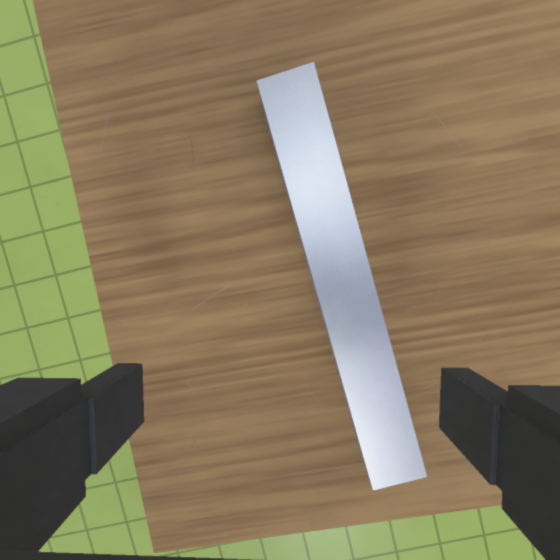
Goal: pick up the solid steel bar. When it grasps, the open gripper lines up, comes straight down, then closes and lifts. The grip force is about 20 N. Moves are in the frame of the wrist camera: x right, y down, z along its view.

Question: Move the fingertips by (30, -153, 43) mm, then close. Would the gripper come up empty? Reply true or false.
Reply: true

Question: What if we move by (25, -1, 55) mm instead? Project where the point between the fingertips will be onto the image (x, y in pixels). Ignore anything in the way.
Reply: (330, 354)
